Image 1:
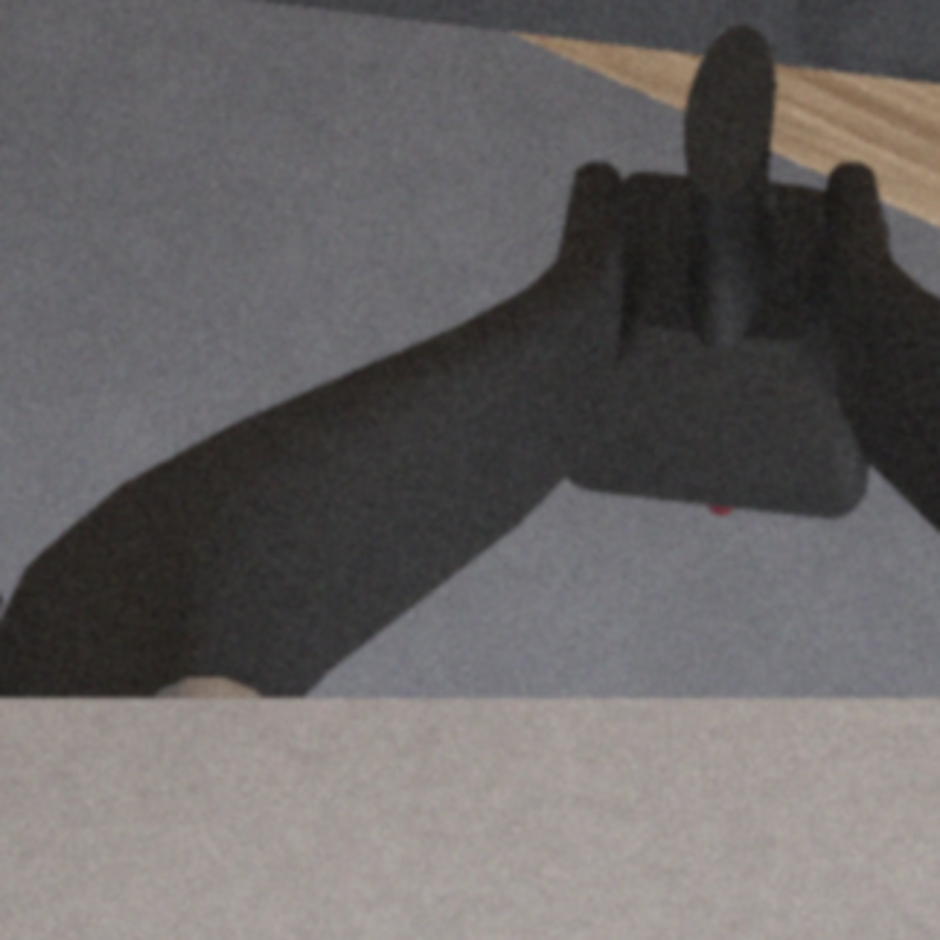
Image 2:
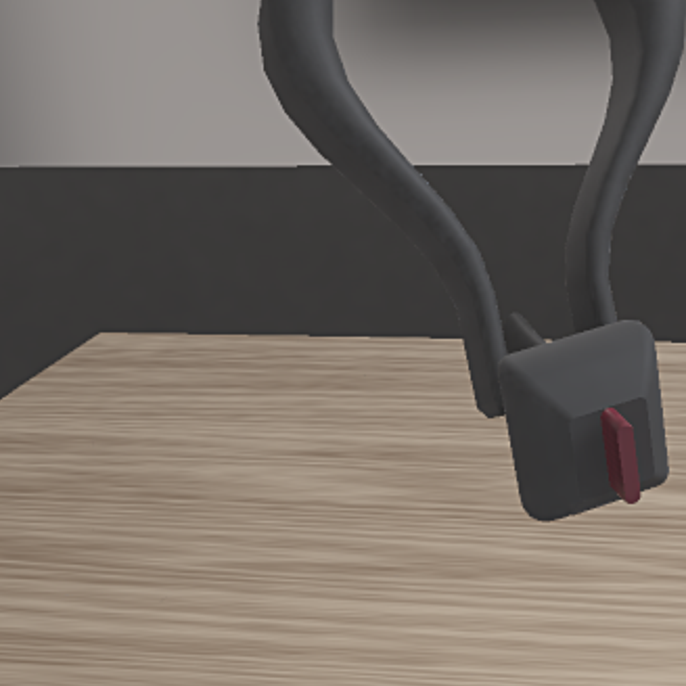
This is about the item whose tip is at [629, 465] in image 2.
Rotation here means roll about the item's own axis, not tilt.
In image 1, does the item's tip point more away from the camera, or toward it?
away
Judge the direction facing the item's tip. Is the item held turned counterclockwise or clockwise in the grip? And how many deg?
7 degrees counterclockwise
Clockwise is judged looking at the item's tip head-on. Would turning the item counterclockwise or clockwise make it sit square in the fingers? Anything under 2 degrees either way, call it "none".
clockwise
